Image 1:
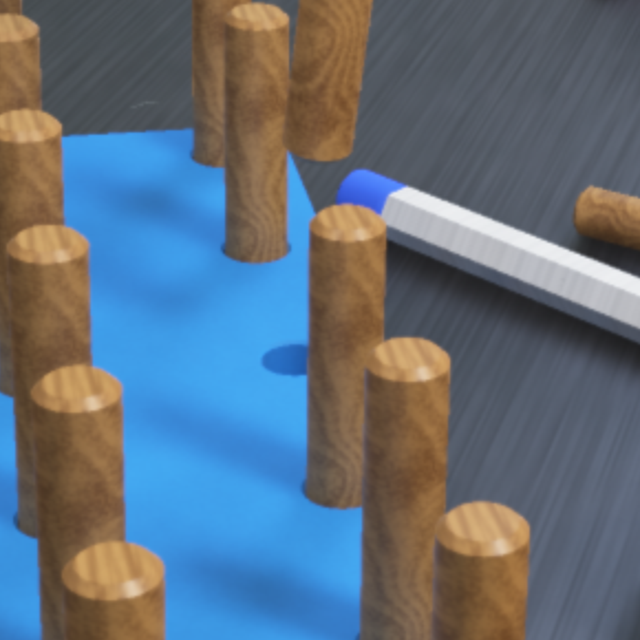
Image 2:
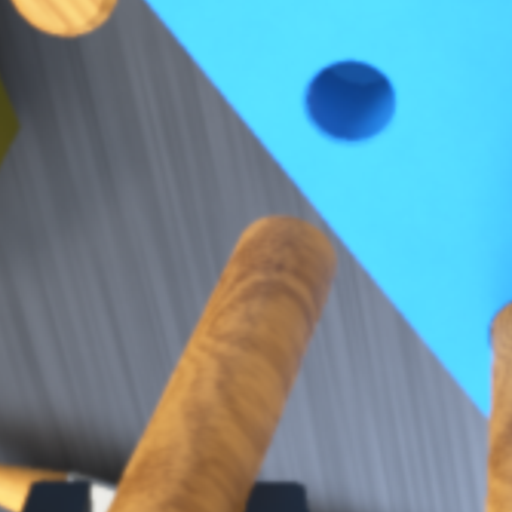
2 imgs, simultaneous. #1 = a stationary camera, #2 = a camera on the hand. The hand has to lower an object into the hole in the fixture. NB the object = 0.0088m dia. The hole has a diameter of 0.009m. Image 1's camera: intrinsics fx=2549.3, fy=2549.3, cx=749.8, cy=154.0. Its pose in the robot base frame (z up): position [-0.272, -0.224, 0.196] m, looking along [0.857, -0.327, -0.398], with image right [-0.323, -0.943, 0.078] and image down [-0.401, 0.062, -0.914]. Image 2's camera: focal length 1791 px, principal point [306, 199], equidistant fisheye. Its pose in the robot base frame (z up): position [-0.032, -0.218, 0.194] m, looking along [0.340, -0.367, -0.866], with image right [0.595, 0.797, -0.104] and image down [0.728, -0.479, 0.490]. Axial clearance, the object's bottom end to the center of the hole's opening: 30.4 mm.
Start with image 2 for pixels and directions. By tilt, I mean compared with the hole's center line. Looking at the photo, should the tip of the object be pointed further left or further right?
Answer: It should be pointed further left.
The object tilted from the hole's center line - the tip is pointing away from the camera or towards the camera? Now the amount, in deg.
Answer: towards, 1°
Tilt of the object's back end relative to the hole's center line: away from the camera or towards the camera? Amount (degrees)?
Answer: away, 1°
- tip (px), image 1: [316, 151]
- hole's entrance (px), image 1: [296, 357]
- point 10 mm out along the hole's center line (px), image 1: [296, 289]
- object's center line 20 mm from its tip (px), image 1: [335, 7]
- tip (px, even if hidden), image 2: [289, 254]
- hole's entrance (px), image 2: [351, 103]
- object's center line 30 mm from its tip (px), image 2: [196, 466]
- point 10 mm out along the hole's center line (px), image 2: [342, 149]
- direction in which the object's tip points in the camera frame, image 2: [0.22, -0.49, 0.85]
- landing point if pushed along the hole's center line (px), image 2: [323, 98]
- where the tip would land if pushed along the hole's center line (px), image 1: [313, 363]
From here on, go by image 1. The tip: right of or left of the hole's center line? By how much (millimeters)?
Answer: right, 2.3 mm
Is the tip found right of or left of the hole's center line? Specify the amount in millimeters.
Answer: right, 2.3 mm
